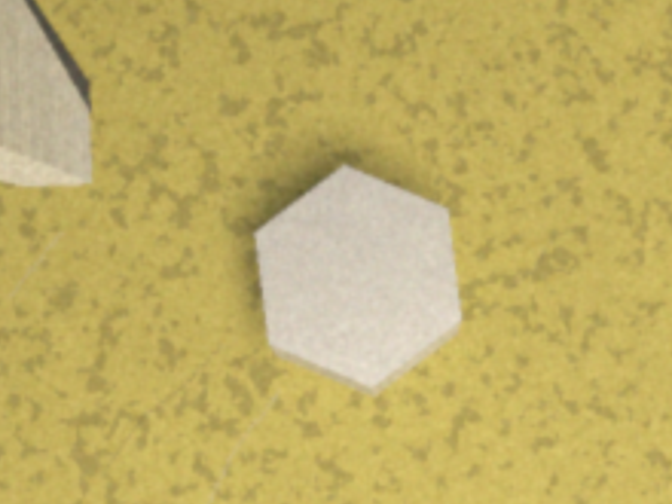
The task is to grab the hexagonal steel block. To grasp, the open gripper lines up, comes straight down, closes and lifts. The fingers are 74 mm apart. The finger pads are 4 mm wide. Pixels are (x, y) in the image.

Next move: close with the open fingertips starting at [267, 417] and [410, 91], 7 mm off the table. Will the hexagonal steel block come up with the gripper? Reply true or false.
true
